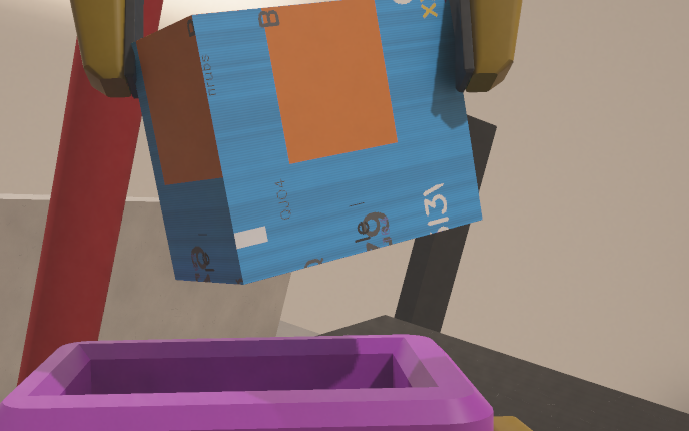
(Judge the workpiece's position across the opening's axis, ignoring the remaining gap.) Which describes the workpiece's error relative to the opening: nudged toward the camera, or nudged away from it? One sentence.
It's nudged toward the camera.
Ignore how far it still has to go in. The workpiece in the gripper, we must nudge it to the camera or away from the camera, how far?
Away from the camera, 2 mm.
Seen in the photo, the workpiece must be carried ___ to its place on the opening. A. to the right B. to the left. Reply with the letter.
B
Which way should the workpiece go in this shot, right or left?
It should go left.
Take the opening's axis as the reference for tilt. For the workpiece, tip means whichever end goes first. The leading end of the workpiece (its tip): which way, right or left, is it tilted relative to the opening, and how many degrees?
Right, 9.4°
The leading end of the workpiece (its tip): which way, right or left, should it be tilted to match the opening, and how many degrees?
Left, 9.4°
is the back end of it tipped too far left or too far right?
left
